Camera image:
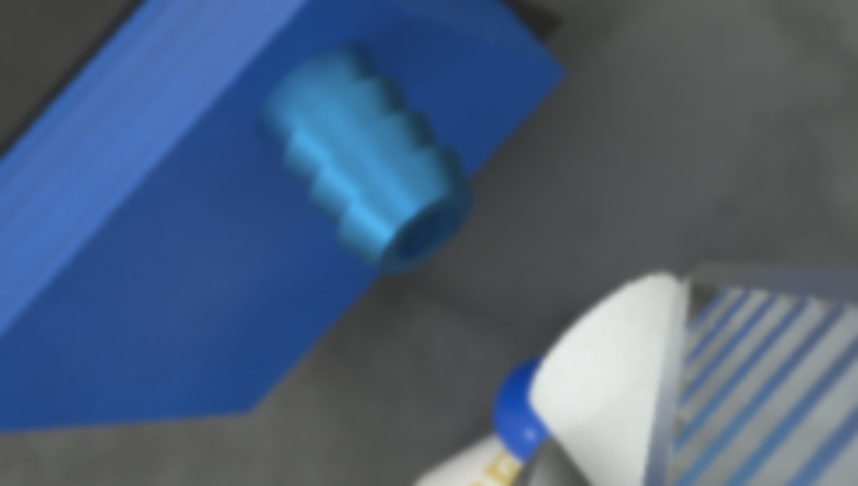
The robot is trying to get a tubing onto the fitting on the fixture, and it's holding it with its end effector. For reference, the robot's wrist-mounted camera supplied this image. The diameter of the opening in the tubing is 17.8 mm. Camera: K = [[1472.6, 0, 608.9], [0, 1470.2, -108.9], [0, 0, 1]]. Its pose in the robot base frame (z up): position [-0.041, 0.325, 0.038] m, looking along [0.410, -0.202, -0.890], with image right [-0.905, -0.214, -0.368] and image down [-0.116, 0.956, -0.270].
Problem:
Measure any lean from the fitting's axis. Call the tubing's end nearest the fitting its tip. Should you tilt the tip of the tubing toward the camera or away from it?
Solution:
toward

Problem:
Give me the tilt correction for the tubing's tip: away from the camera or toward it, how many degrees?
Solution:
Toward the camera, 4°

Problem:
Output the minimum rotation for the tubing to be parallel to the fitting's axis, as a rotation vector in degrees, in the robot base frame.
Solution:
[-2, -3, -1]

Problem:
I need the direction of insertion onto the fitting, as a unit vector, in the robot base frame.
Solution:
[0.83, -0.55, 0.00]

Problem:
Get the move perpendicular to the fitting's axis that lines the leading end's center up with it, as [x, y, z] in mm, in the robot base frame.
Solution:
[4.5, 6.8, -0.5]

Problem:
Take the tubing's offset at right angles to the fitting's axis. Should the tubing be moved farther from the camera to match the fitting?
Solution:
Yes

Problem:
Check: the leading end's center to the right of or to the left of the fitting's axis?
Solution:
Right

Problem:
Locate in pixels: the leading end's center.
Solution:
(604, 341)

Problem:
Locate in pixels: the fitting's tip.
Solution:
(427, 232)

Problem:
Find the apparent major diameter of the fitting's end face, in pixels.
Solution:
119 px

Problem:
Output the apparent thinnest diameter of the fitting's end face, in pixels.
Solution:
43 px

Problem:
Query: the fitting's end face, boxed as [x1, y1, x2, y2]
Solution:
[378, 190, 474, 274]

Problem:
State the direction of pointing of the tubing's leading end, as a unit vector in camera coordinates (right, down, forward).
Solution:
[-0.61, -0.60, 0.52]

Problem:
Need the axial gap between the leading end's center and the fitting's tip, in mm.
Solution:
24.2 mm

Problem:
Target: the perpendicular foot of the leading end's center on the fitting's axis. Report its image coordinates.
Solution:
(555, 394)

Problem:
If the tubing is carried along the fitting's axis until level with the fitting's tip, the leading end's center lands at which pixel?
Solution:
(472, 182)
